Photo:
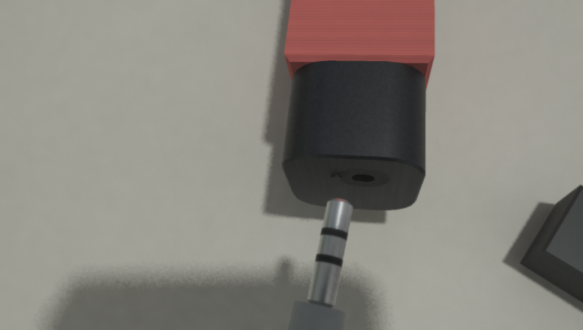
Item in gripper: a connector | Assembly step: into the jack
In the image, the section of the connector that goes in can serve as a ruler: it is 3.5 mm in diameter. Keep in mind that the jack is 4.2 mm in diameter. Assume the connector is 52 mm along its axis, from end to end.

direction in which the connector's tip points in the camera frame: [0.22, -0.92, 0.33]
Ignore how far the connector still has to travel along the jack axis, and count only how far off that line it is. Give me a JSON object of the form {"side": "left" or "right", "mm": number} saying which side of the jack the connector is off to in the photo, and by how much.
{"side": "left", "mm": 3}
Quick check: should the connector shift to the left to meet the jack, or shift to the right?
It should shift to the right.
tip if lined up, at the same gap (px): (360,235)
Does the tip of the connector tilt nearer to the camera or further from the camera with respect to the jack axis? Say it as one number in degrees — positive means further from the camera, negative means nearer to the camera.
-1
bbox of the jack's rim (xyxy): [351, 173, 374, 181]
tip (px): (340,201)
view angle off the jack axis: 70 degrees
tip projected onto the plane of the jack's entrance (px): (345,130)
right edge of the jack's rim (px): (374,178)
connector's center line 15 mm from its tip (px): (318,315)
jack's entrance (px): (363,178)
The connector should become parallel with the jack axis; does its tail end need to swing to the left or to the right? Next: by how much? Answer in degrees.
right, 7 degrees
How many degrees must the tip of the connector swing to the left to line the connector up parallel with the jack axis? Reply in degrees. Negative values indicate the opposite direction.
7
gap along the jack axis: 11 mm
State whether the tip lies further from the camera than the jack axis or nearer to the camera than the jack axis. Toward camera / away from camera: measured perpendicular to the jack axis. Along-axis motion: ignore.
nearer
